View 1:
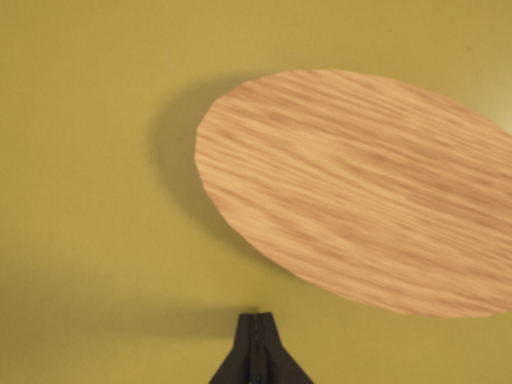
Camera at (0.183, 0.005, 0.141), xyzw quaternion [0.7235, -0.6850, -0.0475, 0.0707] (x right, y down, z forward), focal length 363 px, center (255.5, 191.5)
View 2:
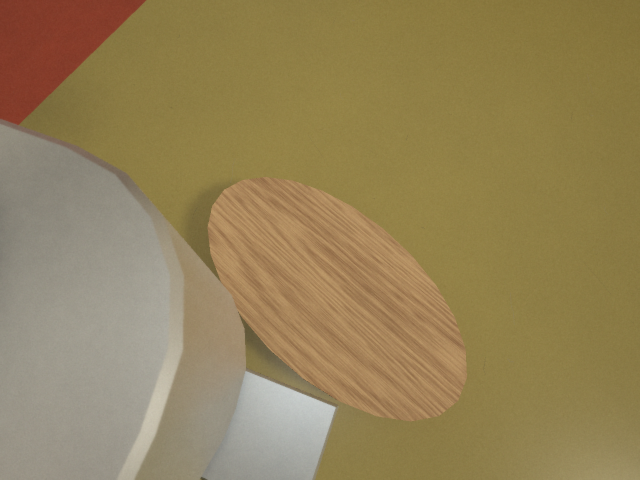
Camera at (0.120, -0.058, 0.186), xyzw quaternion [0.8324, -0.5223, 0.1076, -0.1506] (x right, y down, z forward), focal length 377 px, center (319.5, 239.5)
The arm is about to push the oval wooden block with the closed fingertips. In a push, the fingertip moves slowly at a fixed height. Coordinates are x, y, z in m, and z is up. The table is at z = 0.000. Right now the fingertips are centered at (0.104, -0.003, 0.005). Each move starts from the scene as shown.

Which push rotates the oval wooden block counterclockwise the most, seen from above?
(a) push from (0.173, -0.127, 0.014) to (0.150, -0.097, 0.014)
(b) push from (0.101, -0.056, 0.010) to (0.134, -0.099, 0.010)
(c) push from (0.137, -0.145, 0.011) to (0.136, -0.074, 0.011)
(b)
